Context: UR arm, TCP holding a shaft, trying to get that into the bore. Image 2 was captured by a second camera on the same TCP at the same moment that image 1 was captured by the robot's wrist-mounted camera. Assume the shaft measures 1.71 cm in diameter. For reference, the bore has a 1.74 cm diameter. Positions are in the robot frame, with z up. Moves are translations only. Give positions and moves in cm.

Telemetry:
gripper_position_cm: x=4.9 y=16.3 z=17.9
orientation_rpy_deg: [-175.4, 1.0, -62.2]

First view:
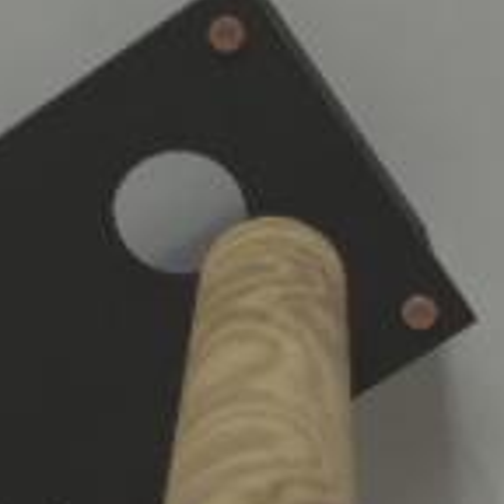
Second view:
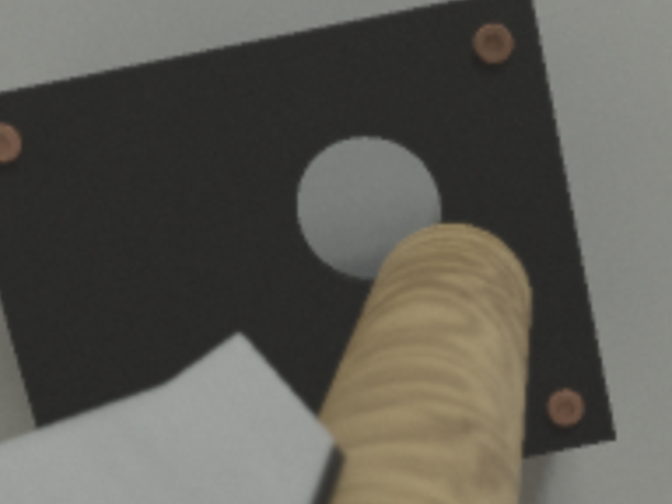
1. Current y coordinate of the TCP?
16.3
